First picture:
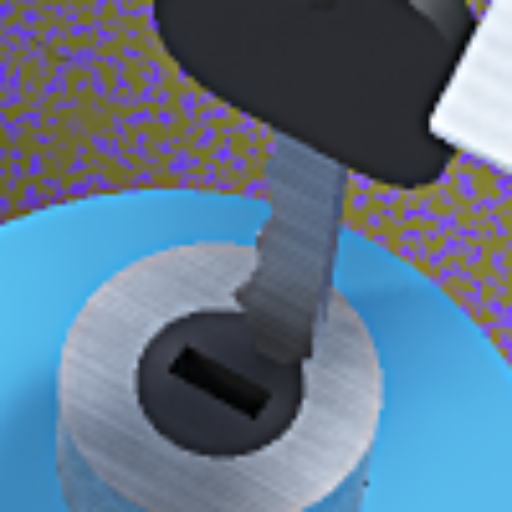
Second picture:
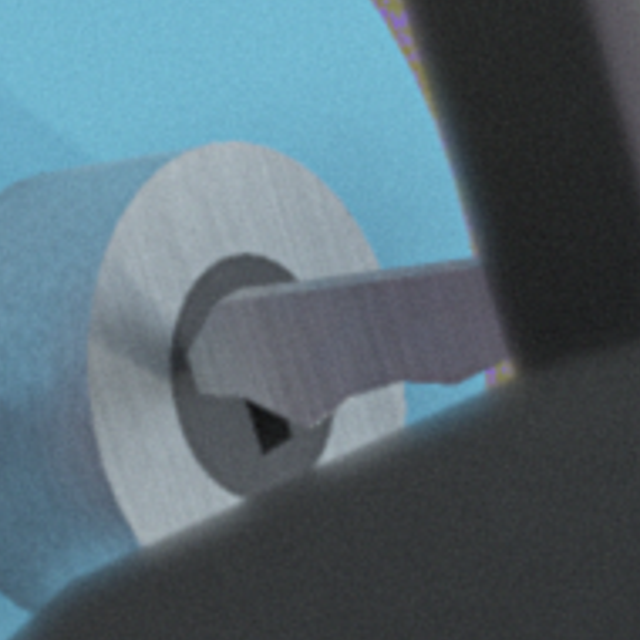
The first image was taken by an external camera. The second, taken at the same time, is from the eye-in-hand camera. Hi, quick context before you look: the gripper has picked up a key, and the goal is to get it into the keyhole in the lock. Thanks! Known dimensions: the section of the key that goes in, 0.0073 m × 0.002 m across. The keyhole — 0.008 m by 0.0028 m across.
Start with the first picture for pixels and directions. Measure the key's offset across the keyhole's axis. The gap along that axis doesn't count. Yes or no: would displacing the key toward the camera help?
Yes
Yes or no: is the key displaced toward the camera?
No
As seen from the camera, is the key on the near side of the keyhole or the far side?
far
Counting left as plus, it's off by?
-3.9 mm
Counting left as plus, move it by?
3.9 mm
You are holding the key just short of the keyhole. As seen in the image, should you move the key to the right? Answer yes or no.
No
